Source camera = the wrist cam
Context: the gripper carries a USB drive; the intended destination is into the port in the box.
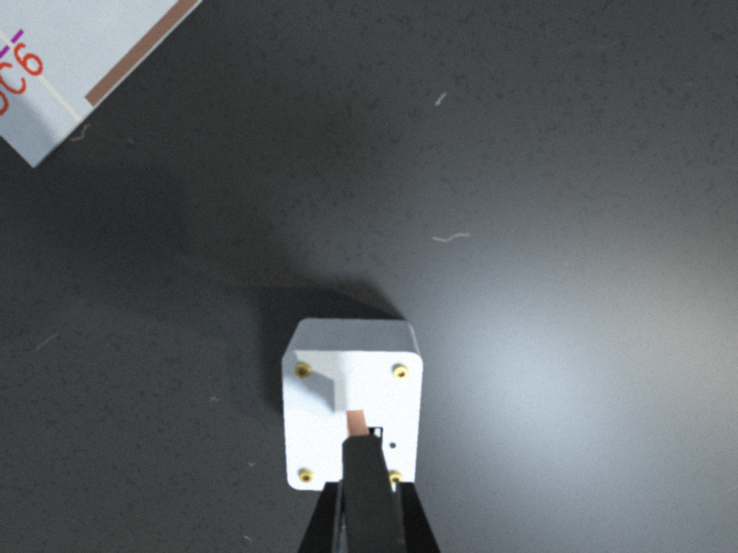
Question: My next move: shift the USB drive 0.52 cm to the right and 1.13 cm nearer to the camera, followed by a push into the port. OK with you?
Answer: No. That move goes the wrong way. Tilt the USB drive's tail end 9° to the left, pivoting on its tip. Shift the USB drive 0.52 cm to the right and 1.13 cm further from the camera. Then push it straight in.

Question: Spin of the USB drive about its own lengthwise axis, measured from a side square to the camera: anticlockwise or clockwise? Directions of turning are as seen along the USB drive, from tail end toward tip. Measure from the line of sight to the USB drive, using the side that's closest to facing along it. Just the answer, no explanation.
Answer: clockwise
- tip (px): (354, 429)
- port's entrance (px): (374, 444)
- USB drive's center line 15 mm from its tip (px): (362, 478)
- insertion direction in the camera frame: [0.00, -0.28, 0.96]
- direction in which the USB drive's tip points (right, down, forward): [-0.15, -0.29, 0.95]
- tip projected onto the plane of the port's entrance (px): (355, 410)
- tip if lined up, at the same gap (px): (374, 465)
